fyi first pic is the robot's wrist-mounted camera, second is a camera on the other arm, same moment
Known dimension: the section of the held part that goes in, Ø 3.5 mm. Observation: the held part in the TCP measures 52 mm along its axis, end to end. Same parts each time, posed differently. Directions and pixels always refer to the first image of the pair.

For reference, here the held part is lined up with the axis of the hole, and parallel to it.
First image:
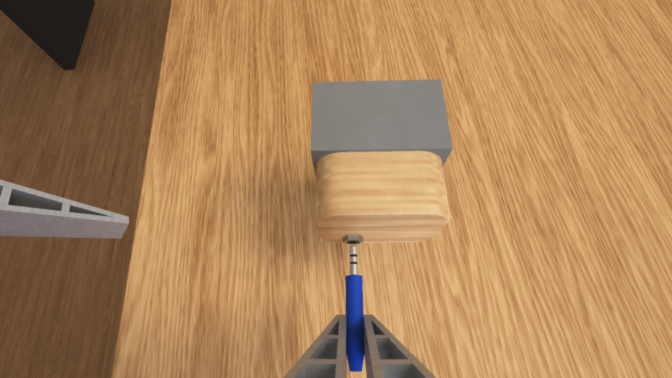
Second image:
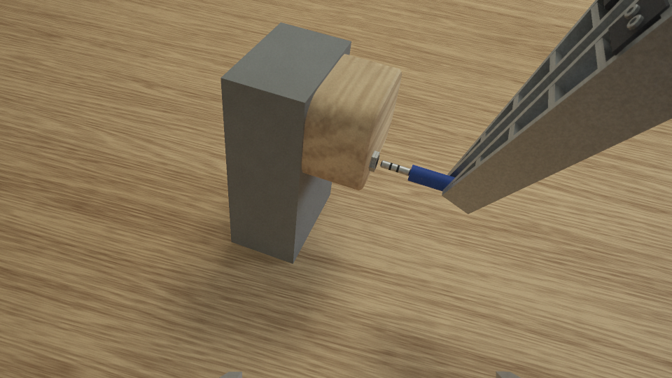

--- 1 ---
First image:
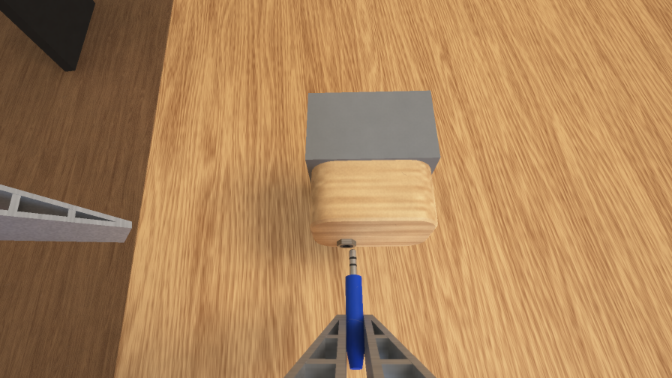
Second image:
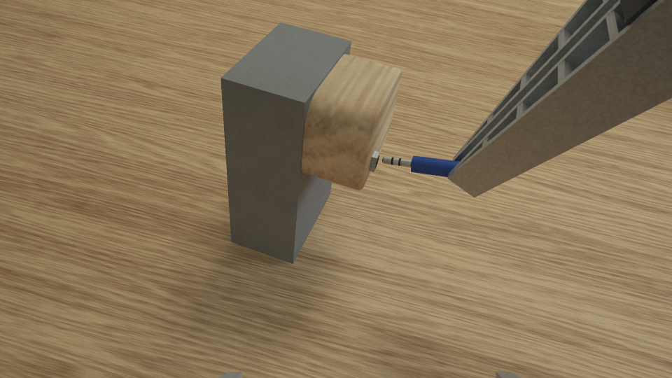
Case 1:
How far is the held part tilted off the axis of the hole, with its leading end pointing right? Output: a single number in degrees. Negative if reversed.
0

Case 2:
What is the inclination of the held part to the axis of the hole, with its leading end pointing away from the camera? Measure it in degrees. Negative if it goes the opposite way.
+12

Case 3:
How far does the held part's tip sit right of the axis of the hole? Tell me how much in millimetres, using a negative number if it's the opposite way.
+3.0

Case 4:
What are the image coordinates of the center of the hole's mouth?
[346, 246]

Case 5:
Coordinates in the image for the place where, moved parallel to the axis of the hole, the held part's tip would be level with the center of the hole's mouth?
[352, 246]

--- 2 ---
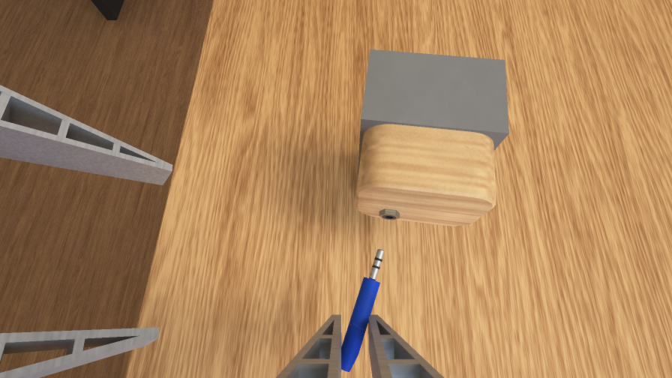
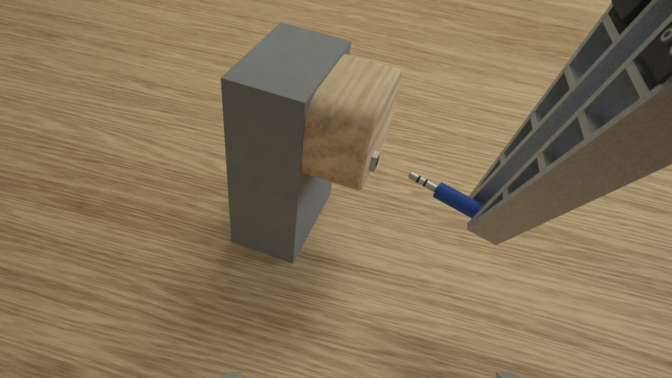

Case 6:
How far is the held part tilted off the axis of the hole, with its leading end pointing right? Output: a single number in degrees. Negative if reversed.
+12

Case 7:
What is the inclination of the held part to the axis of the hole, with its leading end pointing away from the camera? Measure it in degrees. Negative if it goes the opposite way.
-4

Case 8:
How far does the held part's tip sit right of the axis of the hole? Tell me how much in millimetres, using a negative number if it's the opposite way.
-2.2

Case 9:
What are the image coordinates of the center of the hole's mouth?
[389, 217]

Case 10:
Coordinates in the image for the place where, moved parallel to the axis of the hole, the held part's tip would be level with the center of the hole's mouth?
[384, 216]

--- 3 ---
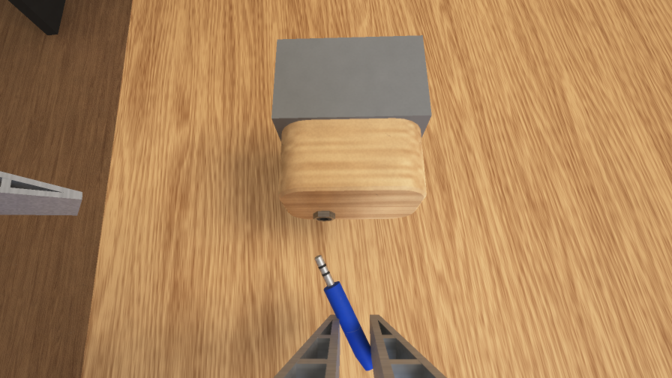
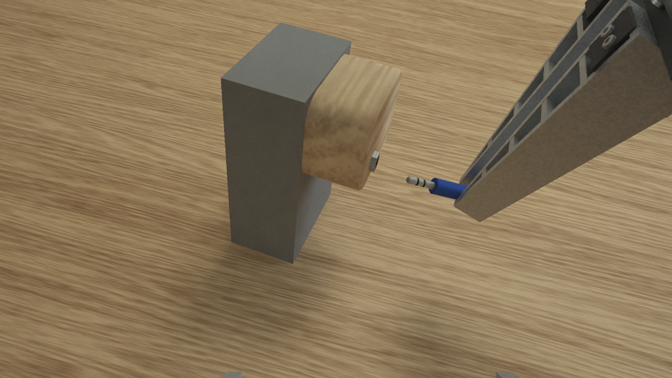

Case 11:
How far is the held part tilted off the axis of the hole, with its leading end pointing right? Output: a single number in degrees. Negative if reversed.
-26

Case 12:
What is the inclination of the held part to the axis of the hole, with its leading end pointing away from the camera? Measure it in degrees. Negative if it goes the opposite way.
-16

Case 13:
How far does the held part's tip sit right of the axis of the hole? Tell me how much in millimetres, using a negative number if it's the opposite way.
-2.7

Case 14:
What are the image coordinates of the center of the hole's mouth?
[324, 219]

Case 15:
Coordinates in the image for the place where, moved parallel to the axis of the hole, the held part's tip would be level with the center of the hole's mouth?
[318, 220]

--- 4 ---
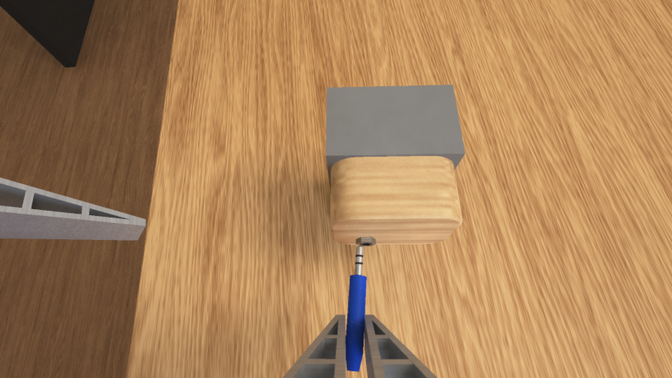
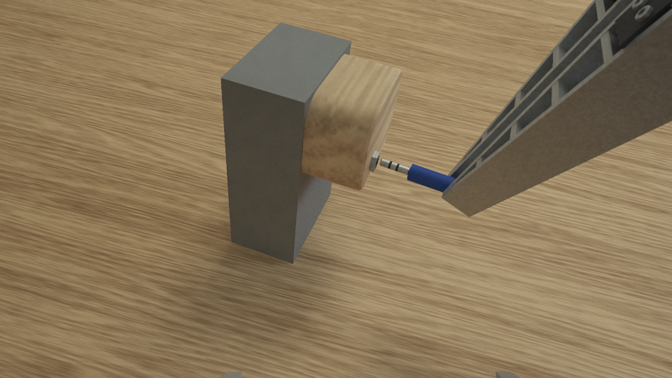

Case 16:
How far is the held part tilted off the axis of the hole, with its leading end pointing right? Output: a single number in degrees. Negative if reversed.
+5

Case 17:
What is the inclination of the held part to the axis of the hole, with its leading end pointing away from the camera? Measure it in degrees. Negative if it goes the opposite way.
+2

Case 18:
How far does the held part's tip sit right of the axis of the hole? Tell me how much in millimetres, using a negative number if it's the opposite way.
-3.0

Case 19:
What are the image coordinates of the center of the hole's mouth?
[366, 244]

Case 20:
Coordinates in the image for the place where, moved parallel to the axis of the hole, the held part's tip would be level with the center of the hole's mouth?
[359, 242]

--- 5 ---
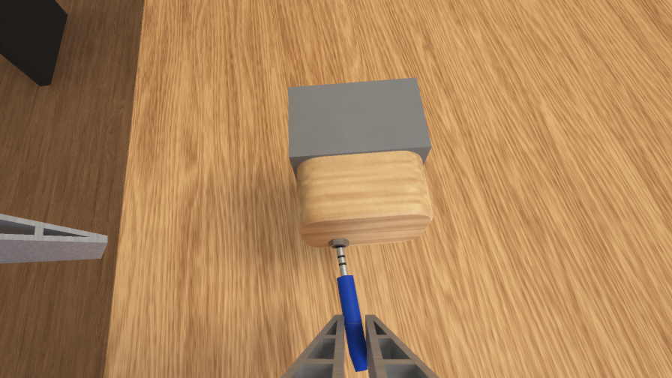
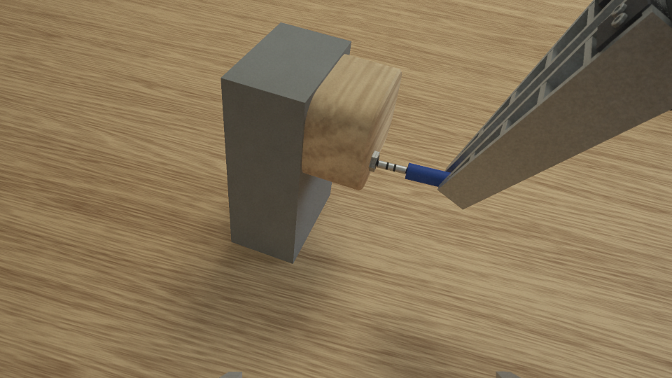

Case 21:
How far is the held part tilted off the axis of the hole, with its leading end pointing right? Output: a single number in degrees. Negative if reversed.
-6

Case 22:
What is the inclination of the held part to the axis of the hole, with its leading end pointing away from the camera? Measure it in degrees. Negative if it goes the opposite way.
0

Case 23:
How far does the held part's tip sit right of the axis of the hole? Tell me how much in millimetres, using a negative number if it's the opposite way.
+0.3

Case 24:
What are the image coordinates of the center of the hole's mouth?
[338, 246]

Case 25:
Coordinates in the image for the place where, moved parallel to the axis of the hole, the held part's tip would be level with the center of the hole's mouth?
[339, 246]
